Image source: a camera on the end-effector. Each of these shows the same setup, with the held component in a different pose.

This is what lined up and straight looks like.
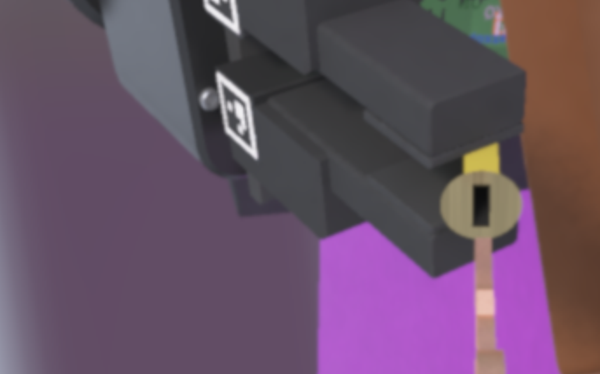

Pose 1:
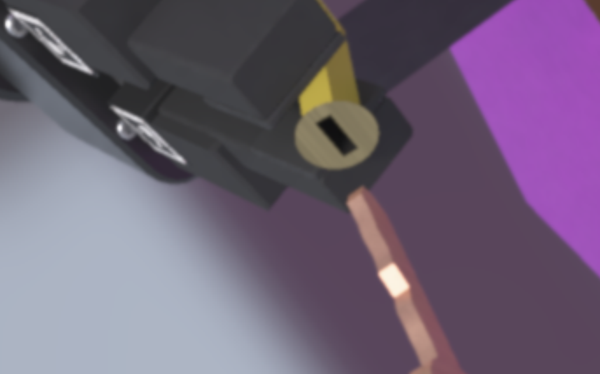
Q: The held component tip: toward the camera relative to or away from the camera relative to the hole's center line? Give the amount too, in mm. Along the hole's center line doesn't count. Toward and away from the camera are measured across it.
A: toward, 6.2 mm
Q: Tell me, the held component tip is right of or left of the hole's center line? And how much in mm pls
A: right, 1.9 mm
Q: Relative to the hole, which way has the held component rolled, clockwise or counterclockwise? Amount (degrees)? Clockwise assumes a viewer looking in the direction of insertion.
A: counterclockwise, 2°
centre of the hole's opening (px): (337, 135)
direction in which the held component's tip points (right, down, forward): [-0.39, -0.80, 0.45]

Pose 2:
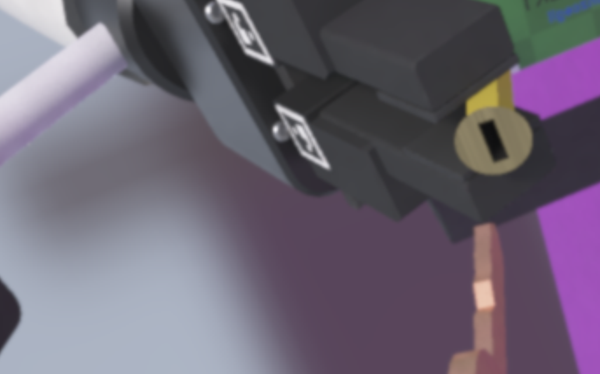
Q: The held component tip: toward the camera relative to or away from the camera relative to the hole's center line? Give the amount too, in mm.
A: toward, 0.3 mm
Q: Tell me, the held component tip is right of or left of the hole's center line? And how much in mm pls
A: left, 1.6 mm
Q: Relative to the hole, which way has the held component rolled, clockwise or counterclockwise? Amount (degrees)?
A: clockwise, 3°
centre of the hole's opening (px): (493, 141)
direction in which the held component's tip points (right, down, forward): [0.01, -0.72, 0.69]

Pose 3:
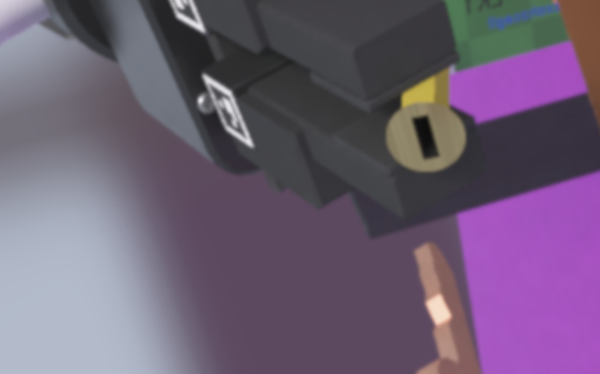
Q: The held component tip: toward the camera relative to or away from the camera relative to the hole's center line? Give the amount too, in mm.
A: away, 6.2 mm
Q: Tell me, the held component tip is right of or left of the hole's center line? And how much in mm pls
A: right, 1.5 mm
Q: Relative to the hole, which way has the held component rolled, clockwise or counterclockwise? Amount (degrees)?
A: counterclockwise, 18°
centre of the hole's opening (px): (425, 137)
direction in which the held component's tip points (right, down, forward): [-0.17, -0.66, 0.73]

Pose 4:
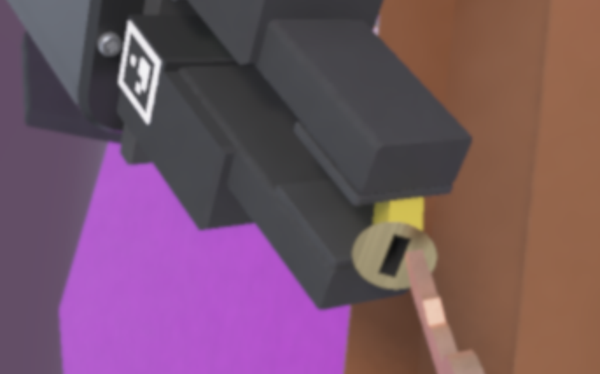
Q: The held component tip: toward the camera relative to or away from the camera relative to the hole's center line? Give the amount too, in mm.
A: toward, 2.1 mm
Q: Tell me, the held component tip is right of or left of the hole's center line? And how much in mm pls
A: right, 3.3 mm
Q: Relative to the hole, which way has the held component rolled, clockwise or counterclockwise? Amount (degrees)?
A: counterclockwise, 24°
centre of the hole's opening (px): (394, 256)
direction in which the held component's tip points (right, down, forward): [-0.22, -0.64, 0.74]

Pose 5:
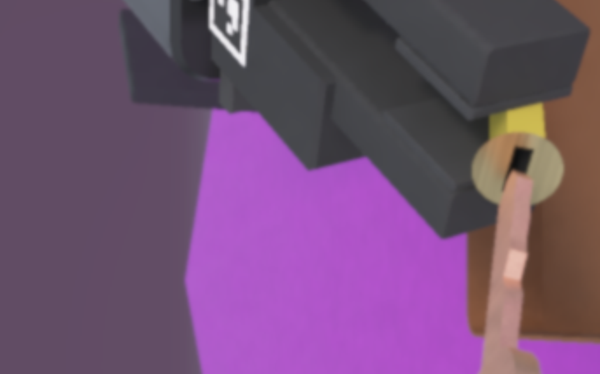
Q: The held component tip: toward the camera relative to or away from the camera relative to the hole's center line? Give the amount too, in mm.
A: 0.0 mm
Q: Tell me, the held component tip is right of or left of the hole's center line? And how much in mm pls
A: 0.0 mm
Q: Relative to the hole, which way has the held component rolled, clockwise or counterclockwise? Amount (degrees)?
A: clockwise, 8°
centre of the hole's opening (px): (517, 170)
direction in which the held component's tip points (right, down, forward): [0.10, -0.86, 0.50]

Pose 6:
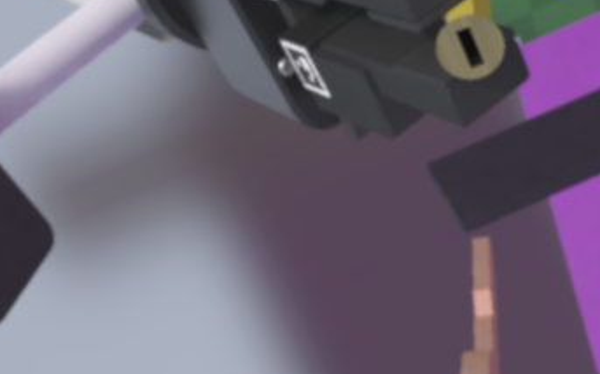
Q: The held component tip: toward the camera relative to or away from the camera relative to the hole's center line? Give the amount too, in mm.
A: away, 3.8 mm
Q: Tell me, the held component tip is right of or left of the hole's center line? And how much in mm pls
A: right, 1.5 mm
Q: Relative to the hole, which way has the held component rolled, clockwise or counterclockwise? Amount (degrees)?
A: clockwise, 13°
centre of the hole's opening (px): (470, 47)
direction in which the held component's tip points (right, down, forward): [0.00, -0.68, 0.73]

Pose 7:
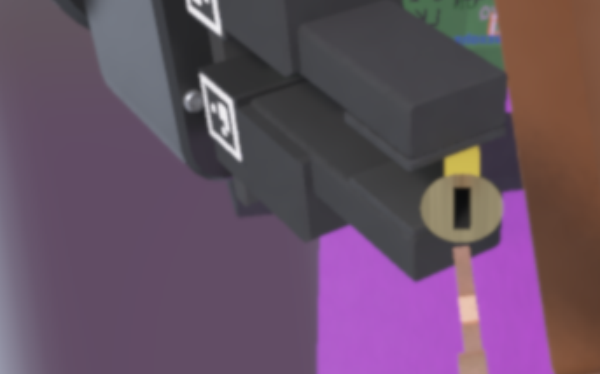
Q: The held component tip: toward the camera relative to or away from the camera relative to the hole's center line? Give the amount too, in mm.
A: away, 2.3 mm
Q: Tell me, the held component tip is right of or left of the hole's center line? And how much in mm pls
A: 0.0 mm
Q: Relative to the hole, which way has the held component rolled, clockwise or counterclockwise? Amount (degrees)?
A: counterclockwise, 8°
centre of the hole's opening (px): (462, 208)
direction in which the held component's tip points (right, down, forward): [-0.07, -0.65, 0.76]
